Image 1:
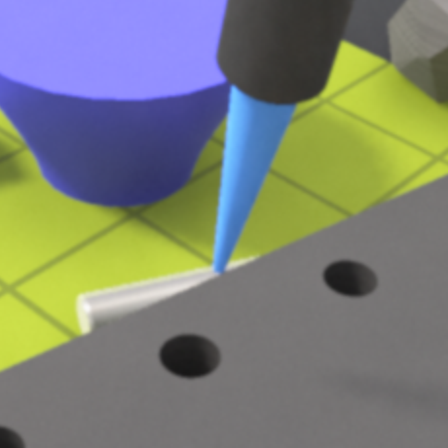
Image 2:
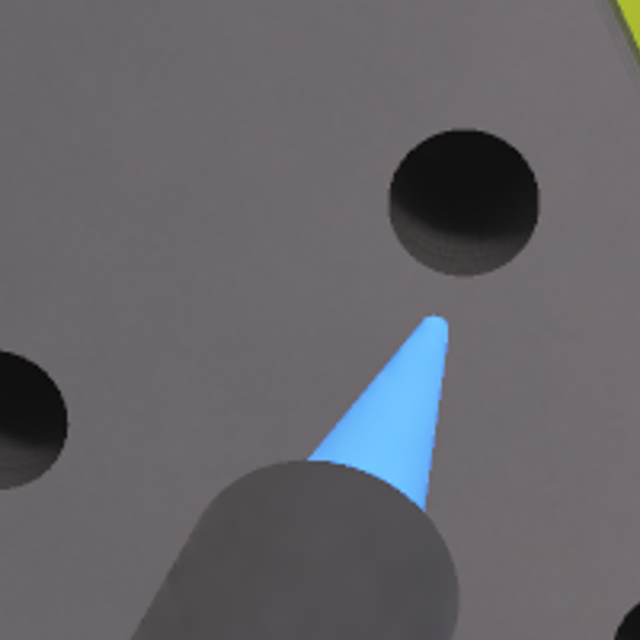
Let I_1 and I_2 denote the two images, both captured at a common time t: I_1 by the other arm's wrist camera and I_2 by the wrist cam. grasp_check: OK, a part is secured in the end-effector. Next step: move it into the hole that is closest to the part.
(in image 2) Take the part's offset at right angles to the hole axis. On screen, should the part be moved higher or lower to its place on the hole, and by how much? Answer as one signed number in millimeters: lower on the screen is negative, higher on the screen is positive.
+3.4 mm

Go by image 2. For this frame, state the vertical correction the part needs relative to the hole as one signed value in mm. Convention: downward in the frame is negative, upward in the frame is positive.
+3.4 mm

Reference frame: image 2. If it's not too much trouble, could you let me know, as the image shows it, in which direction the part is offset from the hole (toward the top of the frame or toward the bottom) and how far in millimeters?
Toward the bottom of the frame, 3.4 mm

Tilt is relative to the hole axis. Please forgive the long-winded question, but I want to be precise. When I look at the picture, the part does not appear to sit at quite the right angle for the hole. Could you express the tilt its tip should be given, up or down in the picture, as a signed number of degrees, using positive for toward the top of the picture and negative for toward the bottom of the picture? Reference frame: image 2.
-5°

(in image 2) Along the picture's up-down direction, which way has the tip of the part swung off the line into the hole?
Upward

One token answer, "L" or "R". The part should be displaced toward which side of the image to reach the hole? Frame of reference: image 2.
R

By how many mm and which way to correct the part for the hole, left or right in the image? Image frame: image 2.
1.9 mm right

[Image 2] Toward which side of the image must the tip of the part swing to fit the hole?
Left

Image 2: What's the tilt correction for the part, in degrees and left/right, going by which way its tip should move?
8° left
